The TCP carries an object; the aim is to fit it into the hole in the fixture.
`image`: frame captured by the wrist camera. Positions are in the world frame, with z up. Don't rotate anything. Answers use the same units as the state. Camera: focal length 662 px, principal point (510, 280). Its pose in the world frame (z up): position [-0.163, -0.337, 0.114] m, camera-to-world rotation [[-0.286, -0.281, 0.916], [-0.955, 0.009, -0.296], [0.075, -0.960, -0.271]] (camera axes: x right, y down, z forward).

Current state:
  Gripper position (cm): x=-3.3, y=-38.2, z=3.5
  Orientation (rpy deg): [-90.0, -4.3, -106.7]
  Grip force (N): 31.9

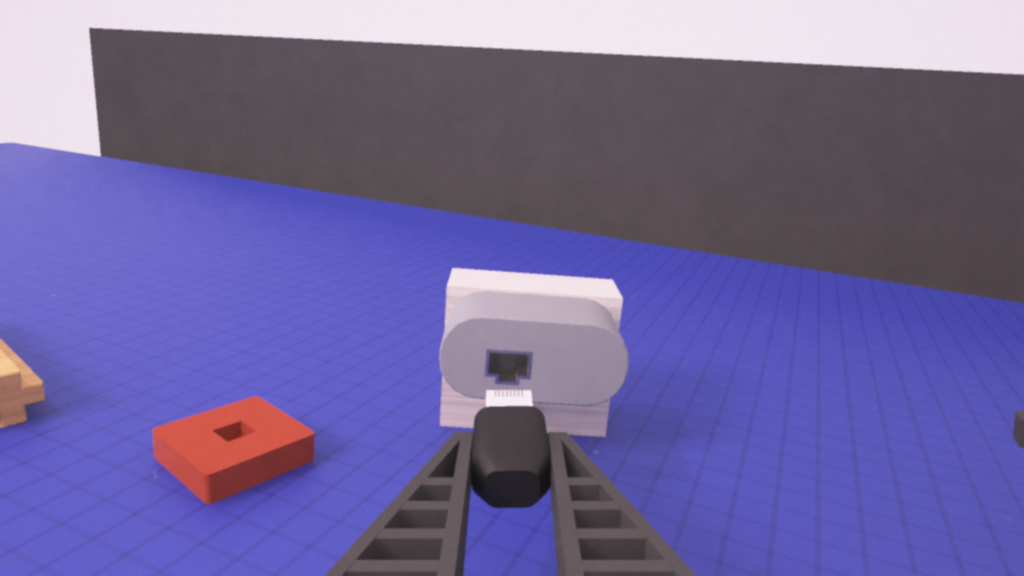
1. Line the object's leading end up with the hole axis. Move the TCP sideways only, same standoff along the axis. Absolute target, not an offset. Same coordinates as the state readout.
x=-3.3, y=-38.2, z=3.5

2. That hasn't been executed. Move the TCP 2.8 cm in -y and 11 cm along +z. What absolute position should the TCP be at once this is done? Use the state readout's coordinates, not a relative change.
x=-3.3, y=-41.0, z=14.5

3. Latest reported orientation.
[-90.0, -4.3, -106.7]
